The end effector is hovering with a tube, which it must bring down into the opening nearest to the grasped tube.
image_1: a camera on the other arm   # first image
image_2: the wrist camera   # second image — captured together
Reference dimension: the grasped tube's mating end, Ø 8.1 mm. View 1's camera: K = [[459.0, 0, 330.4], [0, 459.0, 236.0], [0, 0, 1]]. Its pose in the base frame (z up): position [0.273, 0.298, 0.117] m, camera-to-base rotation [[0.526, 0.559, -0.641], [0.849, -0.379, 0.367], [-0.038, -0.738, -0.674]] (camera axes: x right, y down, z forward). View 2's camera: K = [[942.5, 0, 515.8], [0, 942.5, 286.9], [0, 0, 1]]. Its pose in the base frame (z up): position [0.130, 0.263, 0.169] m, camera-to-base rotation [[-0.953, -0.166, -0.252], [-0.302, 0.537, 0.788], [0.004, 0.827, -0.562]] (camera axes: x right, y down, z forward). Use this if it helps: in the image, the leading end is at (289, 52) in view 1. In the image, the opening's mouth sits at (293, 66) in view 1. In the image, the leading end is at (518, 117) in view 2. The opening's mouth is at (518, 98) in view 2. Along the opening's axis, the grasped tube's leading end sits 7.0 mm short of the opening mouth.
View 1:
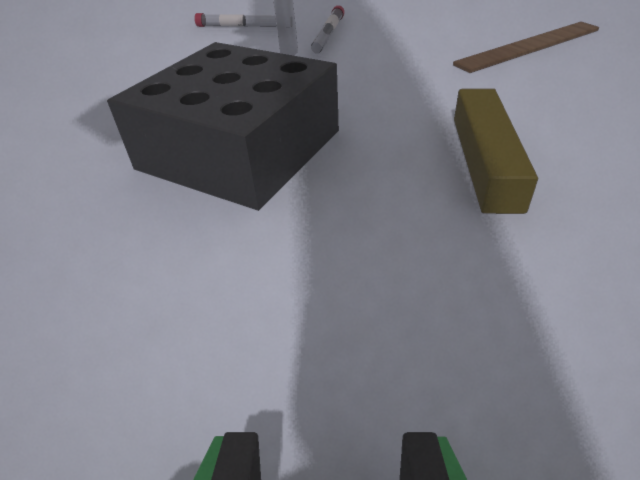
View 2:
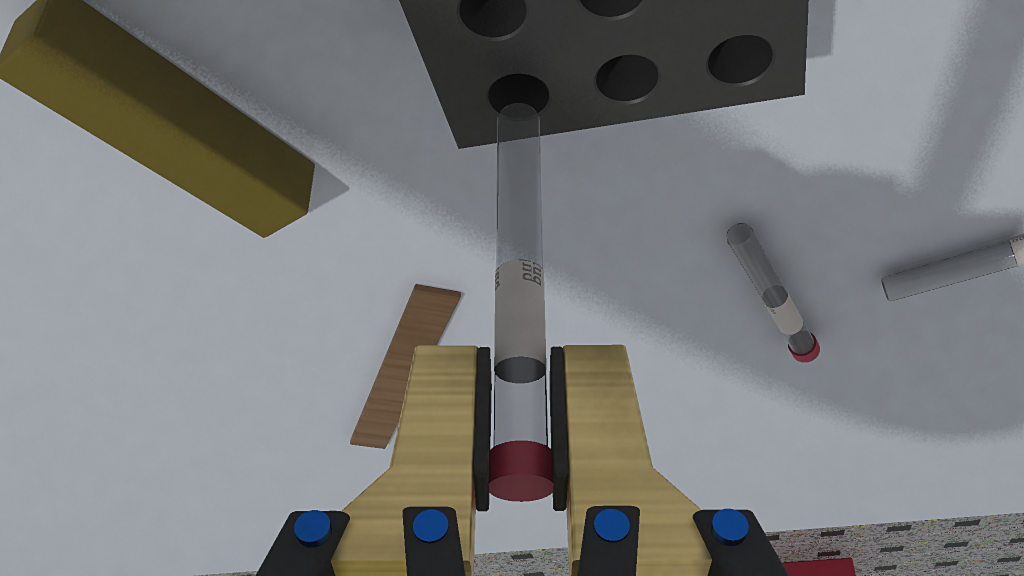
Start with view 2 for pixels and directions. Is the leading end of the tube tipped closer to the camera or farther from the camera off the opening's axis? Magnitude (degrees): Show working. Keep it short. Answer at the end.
Leading end at (518, 117)
50 mm back along its center line: (520, 339)
If it were straight, that would be at (520, 343)
The difference has a component of 4.3 px closer to the camera
At about 3.22 px/mm, that's 4.3 / 3.22 = 1.3 mm
Its tail end leans asin(1.3 / 50) = 1° that way, so its leading end points farther from the camera
So: Farther, 1°

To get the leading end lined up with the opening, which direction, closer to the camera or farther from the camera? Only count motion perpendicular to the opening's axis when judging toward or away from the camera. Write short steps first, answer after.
View 2: leading end at (518, 117), opening at (518, 98)
View 1: leading end at (289, 52), opening at (293, 66)
Let g be the gap along the axis, d the offset away from view 2's camera, and s the offset to the right in view 2
s ≈ -0.1 mm
In view 2 it looks 3.5 mm out along the axis: 0.7 g + 0.71 d = 3.5
In view 1 it looks -1.3 mm across the axis (right is positive): 0.72 d - 0.7 s = -1.3
Solving: g = 6.9 mm, d = -1.9 mm
So: Farther

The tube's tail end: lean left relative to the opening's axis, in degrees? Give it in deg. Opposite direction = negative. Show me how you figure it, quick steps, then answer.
Leading end at (518, 117)
50 mm back along its center line: (520, 339)
If it were straight, that would be at (520, 343)
The difference has a component of 0.1 px left
At about 6.26 px/mm, that's 0.1 / 6.26 = 0.0 mm
Its tail end leans asin(0.0 / 50) = 0° that way
So: 0
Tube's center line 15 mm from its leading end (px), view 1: (285, 16)
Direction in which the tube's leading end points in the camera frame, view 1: [0.05, 0.72, 0.69]
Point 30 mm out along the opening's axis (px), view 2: (519, 218)
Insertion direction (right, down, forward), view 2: [0.00, -0.83, 0.56]
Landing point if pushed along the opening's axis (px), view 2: (518, 90)
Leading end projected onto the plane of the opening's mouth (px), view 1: (290, 68)

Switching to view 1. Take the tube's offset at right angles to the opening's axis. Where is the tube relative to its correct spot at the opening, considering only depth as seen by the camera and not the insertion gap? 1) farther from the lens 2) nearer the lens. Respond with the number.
2

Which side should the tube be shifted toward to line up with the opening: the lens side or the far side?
the far side

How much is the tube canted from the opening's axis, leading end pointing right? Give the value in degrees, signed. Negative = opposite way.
1
